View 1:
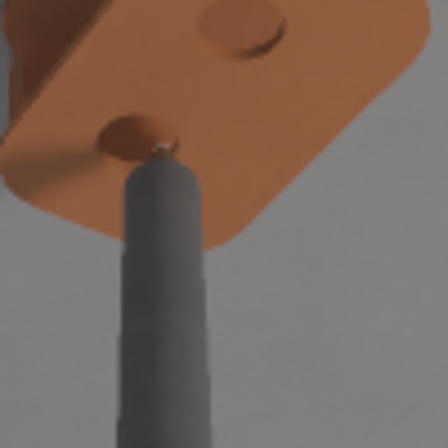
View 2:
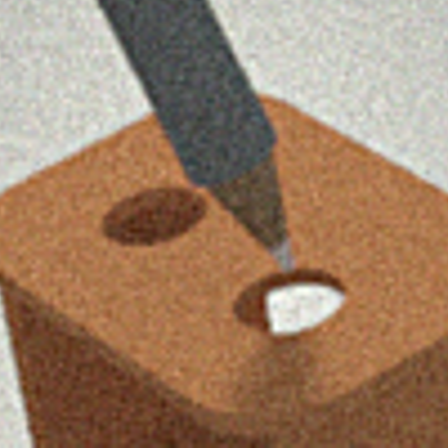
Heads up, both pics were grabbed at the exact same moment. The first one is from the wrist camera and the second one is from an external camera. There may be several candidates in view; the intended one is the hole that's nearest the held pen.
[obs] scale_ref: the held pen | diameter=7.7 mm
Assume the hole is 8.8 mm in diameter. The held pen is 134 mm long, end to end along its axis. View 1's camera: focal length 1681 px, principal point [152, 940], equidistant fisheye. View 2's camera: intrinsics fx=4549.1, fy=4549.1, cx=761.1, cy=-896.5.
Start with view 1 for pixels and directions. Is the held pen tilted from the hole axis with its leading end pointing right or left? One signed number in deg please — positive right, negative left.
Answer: 2
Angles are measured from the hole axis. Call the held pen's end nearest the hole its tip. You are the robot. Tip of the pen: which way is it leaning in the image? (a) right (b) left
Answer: a
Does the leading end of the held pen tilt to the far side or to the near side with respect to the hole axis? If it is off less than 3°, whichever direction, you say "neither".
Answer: far side
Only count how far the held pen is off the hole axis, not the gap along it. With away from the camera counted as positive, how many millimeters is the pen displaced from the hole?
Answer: -0.6 mm
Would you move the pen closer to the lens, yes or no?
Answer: No
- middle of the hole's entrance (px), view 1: [137, 143]
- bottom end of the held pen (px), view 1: [161, 145]
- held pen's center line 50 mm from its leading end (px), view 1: [164, 419]
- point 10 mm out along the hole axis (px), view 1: [140, 208]
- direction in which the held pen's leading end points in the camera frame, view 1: [0.00, -0.81, 0.59]
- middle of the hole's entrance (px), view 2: [288, 299]
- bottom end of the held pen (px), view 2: [289, 267]
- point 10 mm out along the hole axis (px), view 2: [267, 188]
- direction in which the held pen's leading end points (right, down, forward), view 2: [0.39, 0.88, 0.25]
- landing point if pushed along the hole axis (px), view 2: [292, 280]
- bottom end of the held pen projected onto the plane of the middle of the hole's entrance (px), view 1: [161, 138]
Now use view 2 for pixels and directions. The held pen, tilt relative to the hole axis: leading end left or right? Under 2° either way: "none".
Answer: right
